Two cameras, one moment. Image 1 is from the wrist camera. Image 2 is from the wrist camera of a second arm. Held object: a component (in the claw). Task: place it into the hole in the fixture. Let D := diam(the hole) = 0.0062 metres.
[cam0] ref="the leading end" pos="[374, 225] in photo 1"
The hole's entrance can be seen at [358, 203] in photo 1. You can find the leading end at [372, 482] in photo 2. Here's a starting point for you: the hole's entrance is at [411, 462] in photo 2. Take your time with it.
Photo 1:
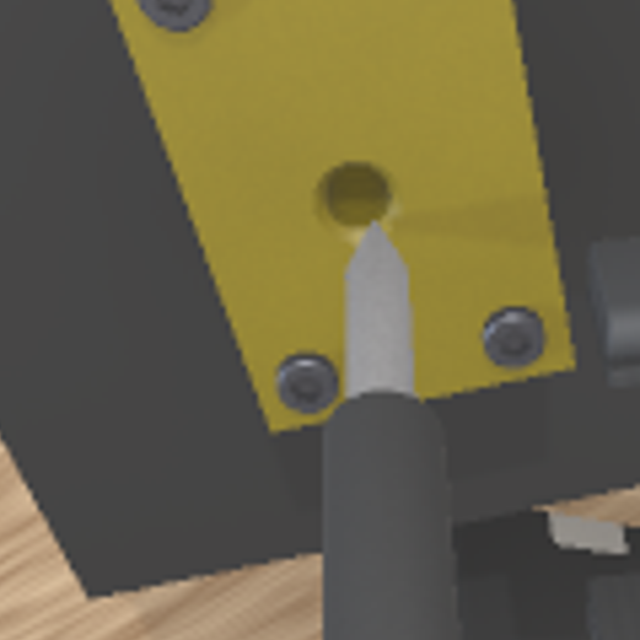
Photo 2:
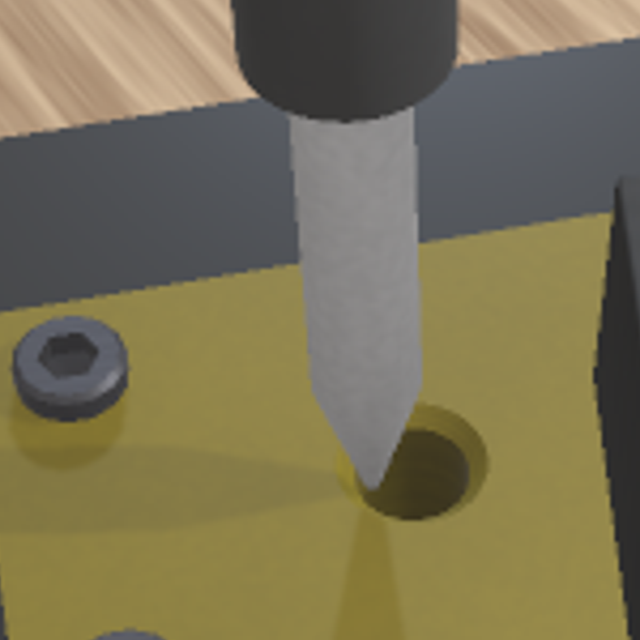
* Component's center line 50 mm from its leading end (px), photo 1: [389, 599]
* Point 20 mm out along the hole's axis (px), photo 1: [365, 330]
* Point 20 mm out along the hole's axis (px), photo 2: [407, 207]
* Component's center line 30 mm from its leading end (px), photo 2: [348, 69]
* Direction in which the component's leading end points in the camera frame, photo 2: [0.03, 0.62, 0.78]
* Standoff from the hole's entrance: 0.2 mm
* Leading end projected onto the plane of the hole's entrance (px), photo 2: [372, 484]
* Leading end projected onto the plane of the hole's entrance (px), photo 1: [374, 224]
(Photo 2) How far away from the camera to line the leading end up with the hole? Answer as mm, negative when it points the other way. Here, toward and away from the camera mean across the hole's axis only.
1.4
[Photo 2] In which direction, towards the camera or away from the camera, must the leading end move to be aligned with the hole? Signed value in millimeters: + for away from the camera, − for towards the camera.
1.4
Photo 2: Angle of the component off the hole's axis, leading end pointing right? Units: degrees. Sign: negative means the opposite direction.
0.7
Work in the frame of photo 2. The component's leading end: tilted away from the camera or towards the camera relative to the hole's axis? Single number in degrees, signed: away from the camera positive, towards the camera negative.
-0.8
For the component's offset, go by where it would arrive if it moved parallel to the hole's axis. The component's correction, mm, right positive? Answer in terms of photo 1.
-1.4 mm
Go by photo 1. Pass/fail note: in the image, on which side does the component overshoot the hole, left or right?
Right
